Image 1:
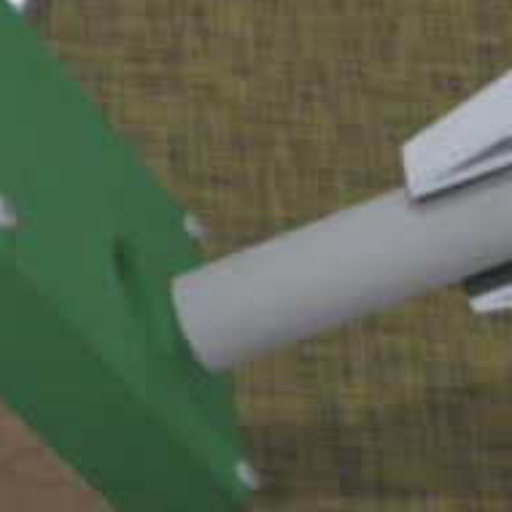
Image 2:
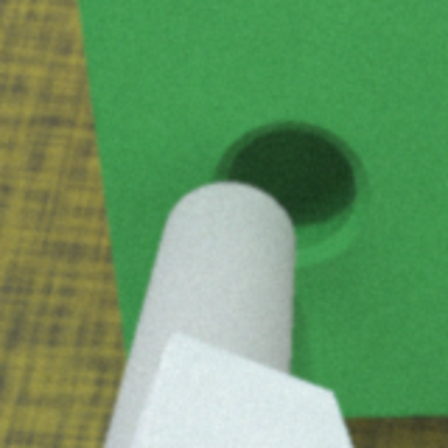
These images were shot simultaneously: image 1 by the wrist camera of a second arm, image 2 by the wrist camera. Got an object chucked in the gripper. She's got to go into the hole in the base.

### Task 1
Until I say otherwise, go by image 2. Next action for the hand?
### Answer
Shift the object 7.7 mm right and 4.3 mm to the near side. Then push it straight in.
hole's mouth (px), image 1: (142,293)
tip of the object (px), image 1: (195,324)
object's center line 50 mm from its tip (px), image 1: (459,221)
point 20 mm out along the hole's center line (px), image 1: (241,252)
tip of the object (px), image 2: (230,243)
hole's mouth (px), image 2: (291,196)
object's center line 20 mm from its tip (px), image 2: (218,320)
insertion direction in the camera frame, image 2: [-0.06, -0.52, 0.85]
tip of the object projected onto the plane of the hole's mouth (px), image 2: (233,218)
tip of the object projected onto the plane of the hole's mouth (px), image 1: (157,339)

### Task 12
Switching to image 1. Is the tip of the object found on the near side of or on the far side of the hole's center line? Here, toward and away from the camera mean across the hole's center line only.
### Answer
near side

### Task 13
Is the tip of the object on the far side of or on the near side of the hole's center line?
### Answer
near side
